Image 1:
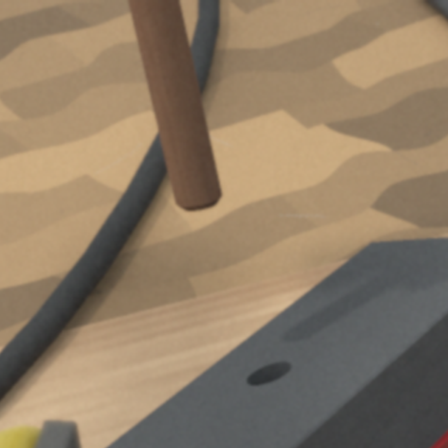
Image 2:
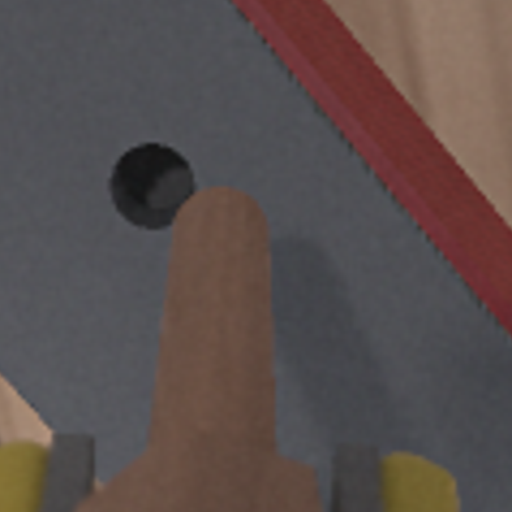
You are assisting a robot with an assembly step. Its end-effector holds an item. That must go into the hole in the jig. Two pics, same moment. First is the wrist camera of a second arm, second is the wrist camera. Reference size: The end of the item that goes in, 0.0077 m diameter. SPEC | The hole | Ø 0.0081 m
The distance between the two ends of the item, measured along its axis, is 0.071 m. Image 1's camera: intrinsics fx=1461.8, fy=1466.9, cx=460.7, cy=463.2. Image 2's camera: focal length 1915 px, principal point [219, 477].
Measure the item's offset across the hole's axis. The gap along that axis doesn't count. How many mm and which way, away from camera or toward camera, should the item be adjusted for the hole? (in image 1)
6.7 mm toward the camera.
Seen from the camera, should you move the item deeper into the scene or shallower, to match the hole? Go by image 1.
Shallower
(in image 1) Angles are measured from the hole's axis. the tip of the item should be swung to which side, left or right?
right
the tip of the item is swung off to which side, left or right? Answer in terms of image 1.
left
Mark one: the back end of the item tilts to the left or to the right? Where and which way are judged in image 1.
right
